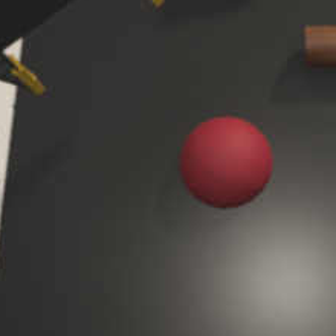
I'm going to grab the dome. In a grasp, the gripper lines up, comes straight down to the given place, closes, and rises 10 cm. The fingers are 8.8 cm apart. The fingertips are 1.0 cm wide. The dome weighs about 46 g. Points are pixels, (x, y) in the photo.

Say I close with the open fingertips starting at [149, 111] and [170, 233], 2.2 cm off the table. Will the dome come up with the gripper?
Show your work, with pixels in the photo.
Way in: clear.
Between the pads: nothing. They close 1.4 cm to the side of it.
Answer: No
